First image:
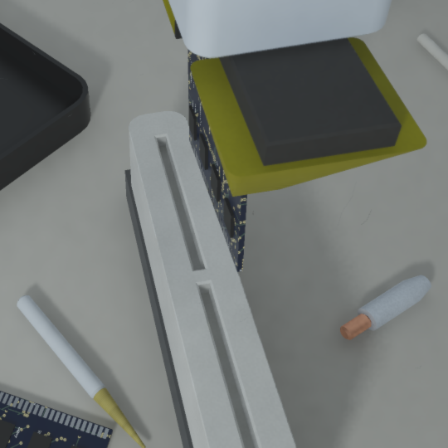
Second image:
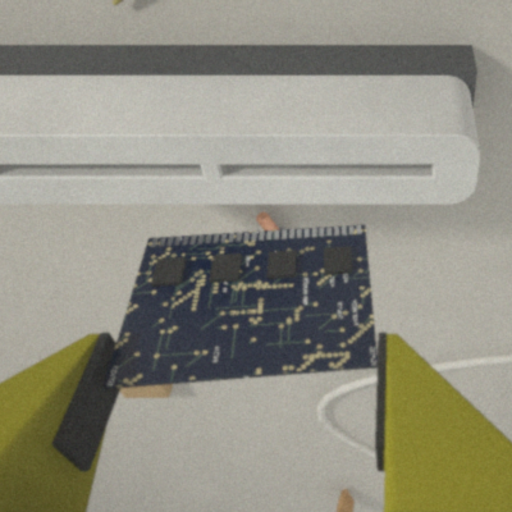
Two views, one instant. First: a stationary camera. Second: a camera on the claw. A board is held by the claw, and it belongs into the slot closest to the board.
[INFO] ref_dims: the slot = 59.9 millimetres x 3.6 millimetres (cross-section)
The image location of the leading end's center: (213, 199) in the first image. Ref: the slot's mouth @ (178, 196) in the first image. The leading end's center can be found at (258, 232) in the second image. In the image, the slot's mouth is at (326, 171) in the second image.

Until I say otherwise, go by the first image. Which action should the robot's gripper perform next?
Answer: Swing the board's tail end 3° to the right and 5° nearer to the camera, pivoting on its leading end. Move the board 1.1 cm to the left and 1.5 cm further from the camera. Then guide it straight in.
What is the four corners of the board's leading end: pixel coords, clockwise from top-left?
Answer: (189, 142), (194, 141), (241, 269), (236, 270)
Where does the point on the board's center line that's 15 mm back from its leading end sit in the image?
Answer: (213, 165)
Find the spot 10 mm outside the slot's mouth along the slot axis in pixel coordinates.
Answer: (179, 178)
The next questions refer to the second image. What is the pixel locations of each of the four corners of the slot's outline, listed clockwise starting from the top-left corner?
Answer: (219, 166), (433, 166), (432, 177), (222, 177)
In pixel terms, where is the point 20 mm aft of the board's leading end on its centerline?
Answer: (253, 285)
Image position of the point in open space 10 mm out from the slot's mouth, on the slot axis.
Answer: (323, 193)
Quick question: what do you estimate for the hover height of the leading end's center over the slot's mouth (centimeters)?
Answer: 1.8 cm
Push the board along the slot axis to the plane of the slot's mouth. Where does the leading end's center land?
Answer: (268, 191)
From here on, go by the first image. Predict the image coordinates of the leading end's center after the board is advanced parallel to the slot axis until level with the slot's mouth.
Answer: (210, 234)
